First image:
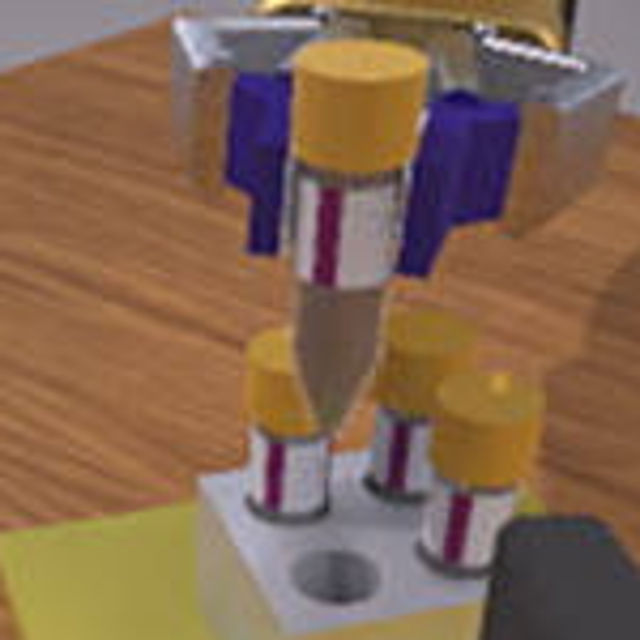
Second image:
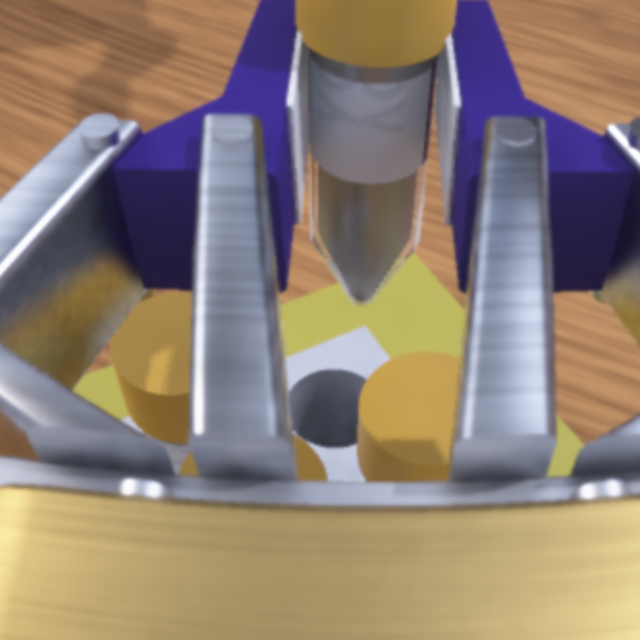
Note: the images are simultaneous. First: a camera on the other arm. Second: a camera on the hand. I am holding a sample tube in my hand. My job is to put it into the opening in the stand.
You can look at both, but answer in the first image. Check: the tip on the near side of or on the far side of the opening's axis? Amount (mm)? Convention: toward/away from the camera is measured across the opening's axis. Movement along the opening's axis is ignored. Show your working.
The first image: tip at [327, 432], opening at [336, 576]
The second image: tip at [361, 296], opening at [334, 407]
Let g be the gap along the axis, d the offset away from the first image's camera, and s the offset to the right in the first image
s ≈ -4.7 mm
In the first image it looks 28.3 mm out along the axis: 0.81 g + 0.59 d + 0.01 s = 28.3
In the second image it looks 19.8 mm out along the axis: 0.56 g - 0.82 d - 0.06 s = 19.8
Solving: g = 34.9 mm, d = 0.1 mm
Answer: 0.1 mm to the far side
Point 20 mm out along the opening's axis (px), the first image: [344, 498]
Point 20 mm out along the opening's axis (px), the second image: [334, 348]
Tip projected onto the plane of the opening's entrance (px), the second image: [356, 407]
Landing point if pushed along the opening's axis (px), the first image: [314, 574]
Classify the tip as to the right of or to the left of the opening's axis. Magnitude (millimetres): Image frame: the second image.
4.7 mm right
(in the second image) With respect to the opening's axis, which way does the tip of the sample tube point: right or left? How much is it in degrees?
0 degrees
